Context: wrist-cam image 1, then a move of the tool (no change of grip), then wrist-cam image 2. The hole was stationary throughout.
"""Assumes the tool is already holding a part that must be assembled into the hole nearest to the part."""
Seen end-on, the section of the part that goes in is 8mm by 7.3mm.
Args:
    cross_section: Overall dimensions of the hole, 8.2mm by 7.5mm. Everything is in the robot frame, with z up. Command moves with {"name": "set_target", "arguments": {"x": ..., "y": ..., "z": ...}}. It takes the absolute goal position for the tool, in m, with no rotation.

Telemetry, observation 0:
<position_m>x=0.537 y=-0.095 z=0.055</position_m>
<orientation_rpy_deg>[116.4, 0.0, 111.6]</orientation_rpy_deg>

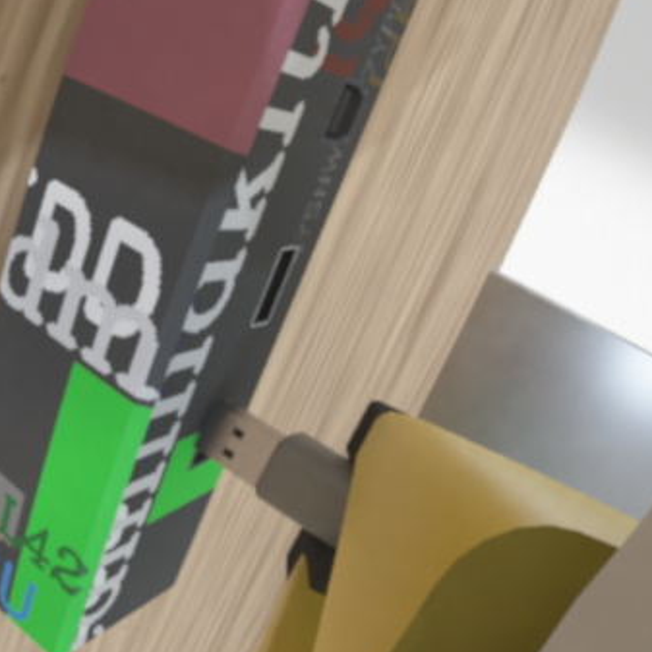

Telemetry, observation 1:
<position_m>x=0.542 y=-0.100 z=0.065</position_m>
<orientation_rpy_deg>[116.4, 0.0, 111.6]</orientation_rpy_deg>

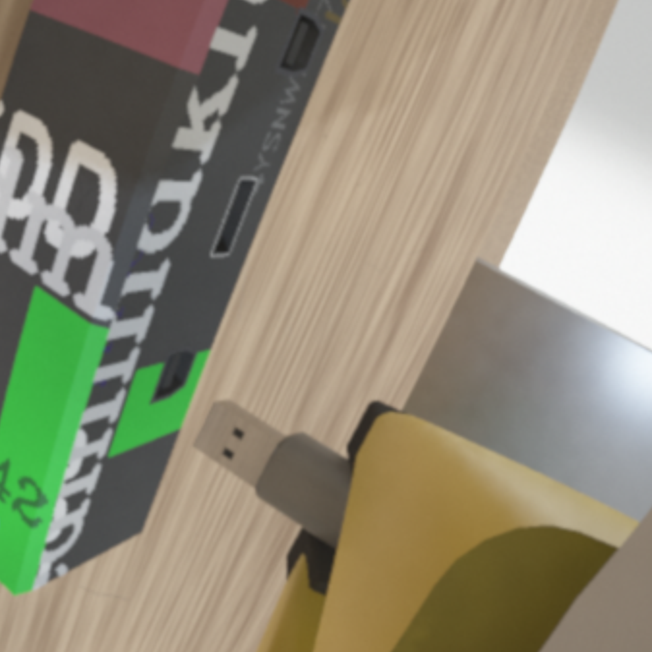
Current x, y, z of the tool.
x=0.542 y=-0.100 z=0.065
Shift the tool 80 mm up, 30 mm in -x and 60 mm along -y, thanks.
{"name": "set_target", "arguments": {"x": 0.512, "y": -0.160, "z": 0.145}}
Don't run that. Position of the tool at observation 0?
x=0.537 y=-0.095 z=0.055
